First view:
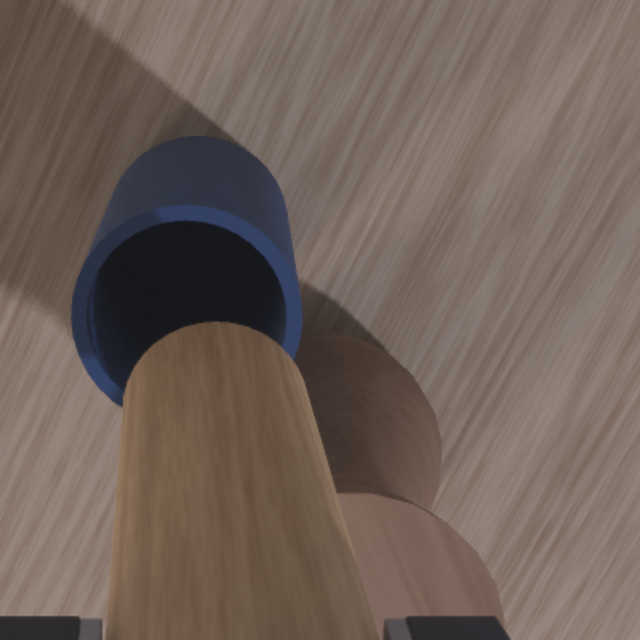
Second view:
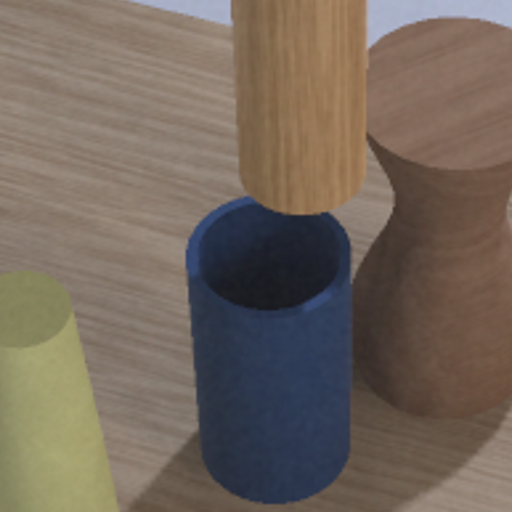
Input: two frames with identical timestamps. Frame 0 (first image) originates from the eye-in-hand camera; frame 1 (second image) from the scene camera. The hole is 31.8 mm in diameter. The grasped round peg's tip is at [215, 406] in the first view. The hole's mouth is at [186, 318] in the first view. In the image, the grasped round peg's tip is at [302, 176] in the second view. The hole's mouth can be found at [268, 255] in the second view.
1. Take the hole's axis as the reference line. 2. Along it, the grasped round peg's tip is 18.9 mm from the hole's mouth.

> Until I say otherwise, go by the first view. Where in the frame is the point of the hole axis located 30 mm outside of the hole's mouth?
[179, 377]

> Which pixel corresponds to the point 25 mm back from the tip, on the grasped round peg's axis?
[221, 469]

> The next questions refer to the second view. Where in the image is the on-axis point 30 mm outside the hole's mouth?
[265, 159]

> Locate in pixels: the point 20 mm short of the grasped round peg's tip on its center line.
[301, 106]

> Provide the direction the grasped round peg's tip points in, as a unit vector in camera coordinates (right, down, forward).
[-0.01, 0.60, 0.80]

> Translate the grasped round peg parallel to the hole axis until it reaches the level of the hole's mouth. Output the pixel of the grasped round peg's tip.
[303, 236]

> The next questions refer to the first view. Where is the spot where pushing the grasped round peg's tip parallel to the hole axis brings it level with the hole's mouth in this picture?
[216, 367]

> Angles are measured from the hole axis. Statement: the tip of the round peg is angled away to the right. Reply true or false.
false

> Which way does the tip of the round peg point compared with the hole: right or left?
Left

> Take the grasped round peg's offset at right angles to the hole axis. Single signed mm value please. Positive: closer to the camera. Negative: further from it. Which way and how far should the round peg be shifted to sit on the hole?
8

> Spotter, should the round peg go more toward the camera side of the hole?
Yes
